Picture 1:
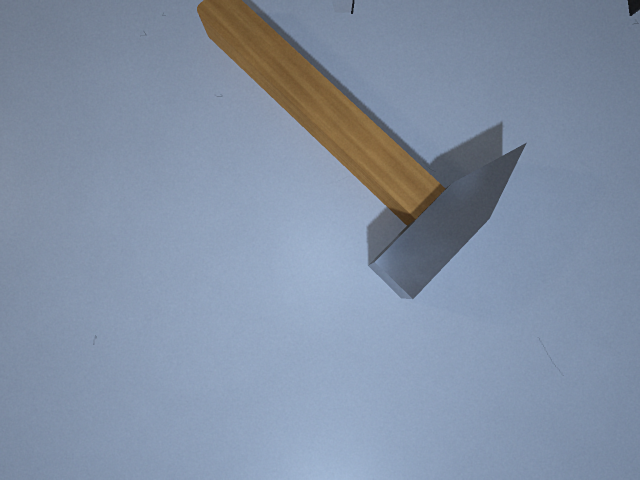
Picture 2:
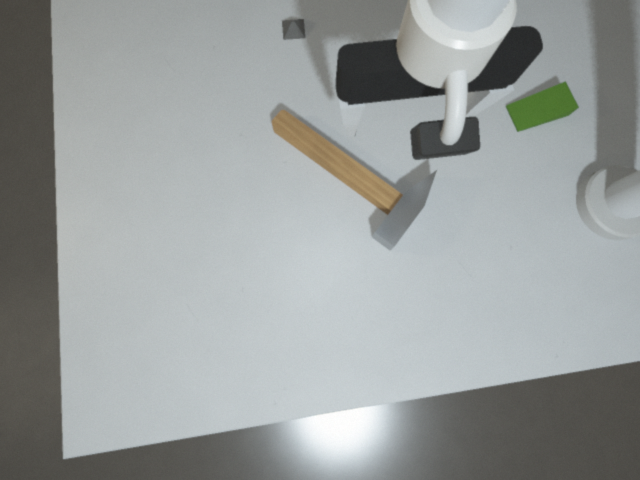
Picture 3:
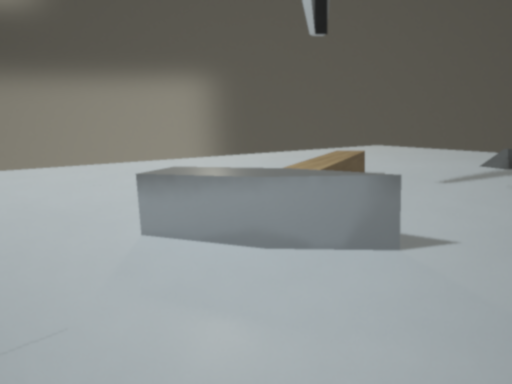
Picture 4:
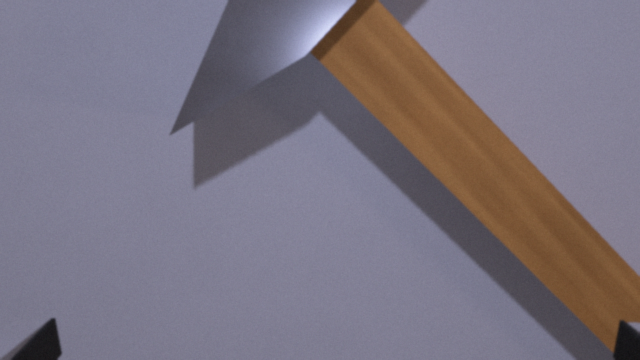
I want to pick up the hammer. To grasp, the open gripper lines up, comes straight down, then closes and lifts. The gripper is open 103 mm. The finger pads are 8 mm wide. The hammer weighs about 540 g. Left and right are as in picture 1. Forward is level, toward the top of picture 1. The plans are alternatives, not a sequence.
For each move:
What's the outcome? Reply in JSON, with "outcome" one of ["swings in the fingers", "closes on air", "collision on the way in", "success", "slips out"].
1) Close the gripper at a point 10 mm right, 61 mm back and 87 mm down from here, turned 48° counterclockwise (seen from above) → {"outcome": "collision on the way in"}
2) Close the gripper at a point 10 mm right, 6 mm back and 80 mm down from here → {"outcome": "collision on the way in"}
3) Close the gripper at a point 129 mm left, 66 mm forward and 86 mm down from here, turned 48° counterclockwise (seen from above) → {"outcome": "swings in the fingers"}
